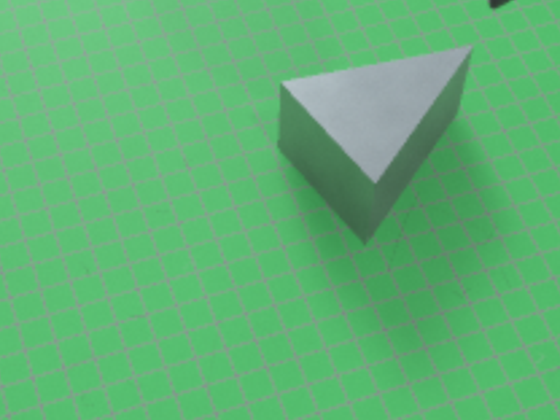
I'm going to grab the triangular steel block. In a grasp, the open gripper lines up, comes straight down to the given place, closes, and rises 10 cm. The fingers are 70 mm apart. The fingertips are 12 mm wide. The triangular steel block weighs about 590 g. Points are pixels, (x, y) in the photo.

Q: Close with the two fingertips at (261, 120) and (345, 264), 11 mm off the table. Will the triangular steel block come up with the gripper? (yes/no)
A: no
